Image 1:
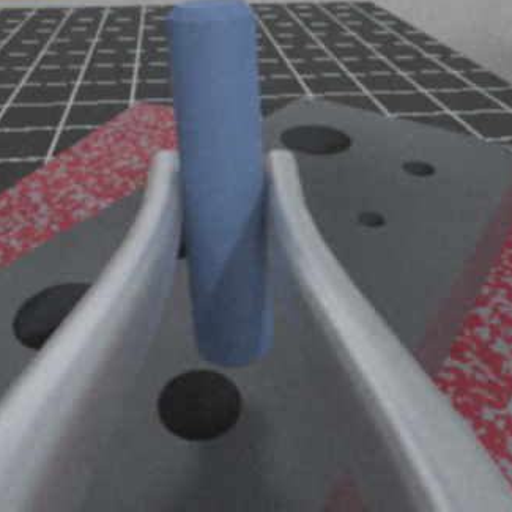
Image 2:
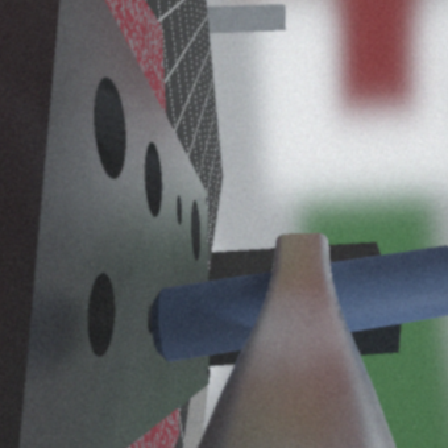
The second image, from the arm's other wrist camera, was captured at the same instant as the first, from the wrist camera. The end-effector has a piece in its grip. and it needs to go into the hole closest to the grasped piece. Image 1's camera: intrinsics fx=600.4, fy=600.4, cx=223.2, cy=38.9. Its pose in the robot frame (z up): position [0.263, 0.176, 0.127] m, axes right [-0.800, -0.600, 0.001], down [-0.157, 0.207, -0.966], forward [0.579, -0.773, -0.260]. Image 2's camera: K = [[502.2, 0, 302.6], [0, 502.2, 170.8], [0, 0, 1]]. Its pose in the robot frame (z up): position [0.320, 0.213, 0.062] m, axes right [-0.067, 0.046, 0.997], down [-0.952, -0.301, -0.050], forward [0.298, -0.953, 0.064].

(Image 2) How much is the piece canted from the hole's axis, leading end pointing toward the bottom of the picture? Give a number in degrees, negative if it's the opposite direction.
+5
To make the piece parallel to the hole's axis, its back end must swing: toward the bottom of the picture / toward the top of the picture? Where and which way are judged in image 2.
down
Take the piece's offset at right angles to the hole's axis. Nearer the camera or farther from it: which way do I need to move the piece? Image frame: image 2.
Nearer the camera.
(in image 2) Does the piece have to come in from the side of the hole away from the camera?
Yes
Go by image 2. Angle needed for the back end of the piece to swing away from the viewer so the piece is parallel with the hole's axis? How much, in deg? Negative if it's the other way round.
-1
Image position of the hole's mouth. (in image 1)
[199, 403]
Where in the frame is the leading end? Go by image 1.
[233, 346]
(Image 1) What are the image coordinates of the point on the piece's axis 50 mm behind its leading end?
[217, 112]
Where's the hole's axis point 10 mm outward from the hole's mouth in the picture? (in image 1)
[199, 361]
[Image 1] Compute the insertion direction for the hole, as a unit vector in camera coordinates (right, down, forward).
[0.00, 0.97, 0.26]
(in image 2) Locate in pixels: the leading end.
[157, 325]
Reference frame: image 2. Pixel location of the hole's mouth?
[102, 314]
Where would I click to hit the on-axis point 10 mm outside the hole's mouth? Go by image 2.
[150, 310]
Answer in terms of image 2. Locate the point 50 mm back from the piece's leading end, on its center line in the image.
[374, 291]
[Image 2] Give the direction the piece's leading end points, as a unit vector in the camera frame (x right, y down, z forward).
[-0.99, 0.13, -0.10]
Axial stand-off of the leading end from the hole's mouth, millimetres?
10 mm
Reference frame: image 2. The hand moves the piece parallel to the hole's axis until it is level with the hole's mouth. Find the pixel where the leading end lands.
[113, 328]
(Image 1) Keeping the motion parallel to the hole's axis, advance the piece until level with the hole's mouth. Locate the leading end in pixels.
[233, 385]
